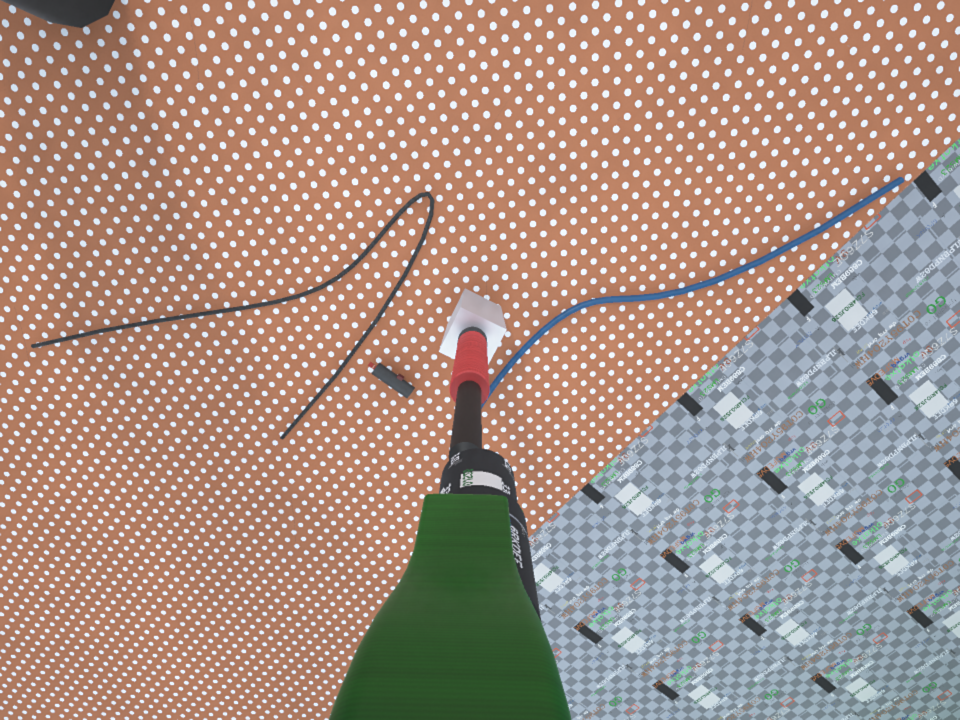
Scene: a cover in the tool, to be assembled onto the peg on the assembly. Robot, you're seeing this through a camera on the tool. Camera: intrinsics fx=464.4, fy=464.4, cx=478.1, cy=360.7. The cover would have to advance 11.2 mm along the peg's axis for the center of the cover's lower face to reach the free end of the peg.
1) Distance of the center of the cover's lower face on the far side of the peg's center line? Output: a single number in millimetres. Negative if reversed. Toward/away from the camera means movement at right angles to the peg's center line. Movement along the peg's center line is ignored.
0.1

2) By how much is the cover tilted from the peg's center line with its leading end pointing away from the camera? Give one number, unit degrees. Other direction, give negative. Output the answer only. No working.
0.0

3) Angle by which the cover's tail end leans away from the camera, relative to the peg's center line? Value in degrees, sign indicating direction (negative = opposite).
0.0
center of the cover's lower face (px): (477, 480)
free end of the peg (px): (465, 460)
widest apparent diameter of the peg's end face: 21 px
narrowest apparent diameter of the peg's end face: 18 px
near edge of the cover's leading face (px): (479, 447)
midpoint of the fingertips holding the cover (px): (465, 550)
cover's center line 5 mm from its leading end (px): (477, 490)
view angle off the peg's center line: 28.9°
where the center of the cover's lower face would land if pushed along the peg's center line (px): (478, 461)
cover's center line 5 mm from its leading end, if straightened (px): (477, 490)
